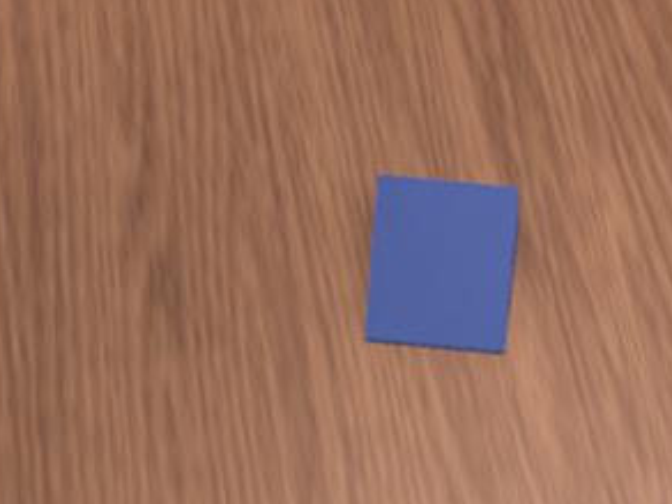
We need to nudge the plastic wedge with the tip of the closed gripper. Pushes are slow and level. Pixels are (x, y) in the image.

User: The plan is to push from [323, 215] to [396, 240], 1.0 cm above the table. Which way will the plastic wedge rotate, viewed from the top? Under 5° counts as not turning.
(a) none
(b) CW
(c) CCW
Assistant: a
